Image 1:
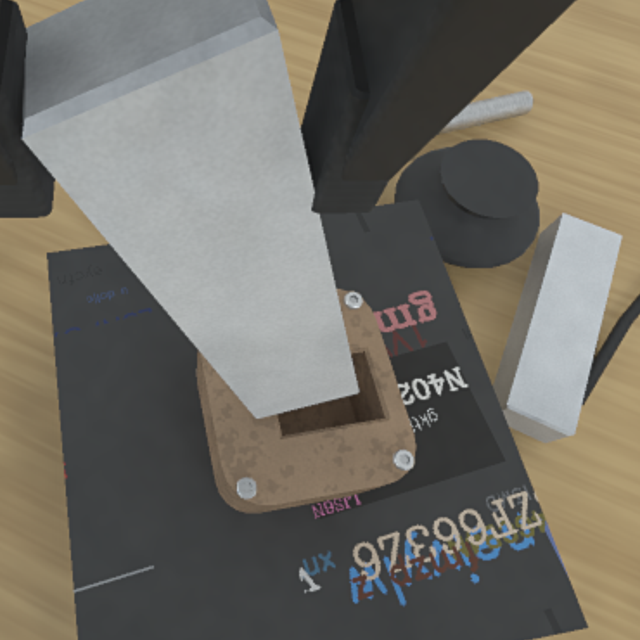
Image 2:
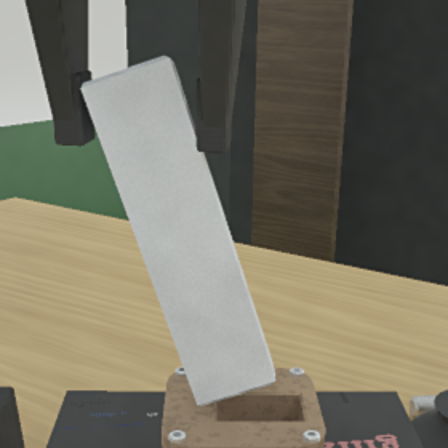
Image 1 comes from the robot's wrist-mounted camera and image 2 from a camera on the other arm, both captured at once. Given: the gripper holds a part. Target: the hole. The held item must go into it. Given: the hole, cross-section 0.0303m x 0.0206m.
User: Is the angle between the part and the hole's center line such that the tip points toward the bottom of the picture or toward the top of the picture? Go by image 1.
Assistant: Down
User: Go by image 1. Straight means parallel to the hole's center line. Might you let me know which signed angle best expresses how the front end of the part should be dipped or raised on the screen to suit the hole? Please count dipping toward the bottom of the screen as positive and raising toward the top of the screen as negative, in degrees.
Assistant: -4°
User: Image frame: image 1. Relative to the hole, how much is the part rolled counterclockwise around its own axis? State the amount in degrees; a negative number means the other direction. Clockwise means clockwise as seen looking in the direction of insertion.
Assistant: 0
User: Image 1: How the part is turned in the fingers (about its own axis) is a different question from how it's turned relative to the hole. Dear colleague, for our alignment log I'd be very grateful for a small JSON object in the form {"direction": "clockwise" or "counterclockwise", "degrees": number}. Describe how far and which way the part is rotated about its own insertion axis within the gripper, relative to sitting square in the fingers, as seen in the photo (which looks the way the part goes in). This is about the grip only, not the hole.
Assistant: {"direction": "counterclockwise", "degrees": 7}
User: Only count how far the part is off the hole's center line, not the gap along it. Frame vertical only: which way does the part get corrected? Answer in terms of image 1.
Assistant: Toward the bottom
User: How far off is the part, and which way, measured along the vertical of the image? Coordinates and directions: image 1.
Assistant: 3 mm toward the top
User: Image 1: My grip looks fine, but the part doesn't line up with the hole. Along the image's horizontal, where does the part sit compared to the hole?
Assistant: To the left of it.
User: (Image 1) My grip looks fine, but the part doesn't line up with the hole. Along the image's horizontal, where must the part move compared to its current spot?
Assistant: To the right of it.
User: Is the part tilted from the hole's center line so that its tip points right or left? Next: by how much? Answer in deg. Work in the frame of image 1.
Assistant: Right, 20°
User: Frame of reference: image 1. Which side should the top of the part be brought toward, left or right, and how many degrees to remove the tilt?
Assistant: Right, 20°
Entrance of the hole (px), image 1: (325,391)
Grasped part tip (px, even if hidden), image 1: (299,376)
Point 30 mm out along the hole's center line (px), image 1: (355,357)
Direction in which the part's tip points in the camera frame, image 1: [0.34, 0.42, 0.84]
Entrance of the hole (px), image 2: (259,406)
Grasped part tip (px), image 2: (237,387)
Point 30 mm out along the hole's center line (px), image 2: (262,327)
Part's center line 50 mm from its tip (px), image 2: (191,254)
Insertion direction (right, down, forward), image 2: [-0.03, 0.91, 0.42]
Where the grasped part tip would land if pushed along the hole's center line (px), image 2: (237,400)
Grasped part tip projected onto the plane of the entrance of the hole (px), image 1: (295,382)
